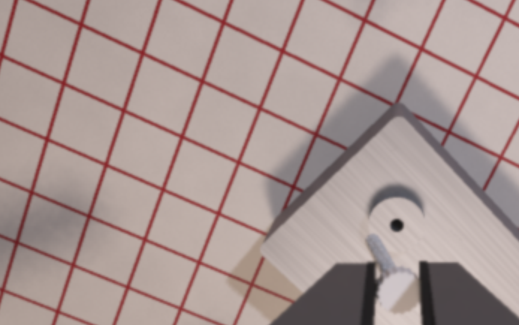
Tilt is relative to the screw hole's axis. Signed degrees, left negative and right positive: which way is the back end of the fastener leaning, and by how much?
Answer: +12°
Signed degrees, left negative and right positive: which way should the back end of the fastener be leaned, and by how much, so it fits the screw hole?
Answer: -12°
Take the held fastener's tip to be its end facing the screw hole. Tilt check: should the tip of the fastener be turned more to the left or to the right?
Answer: right
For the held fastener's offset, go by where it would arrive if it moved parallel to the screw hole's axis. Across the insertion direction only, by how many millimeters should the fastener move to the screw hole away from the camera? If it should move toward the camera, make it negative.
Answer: +12 mm
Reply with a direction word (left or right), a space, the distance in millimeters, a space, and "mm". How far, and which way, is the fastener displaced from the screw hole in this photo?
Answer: left 7 mm
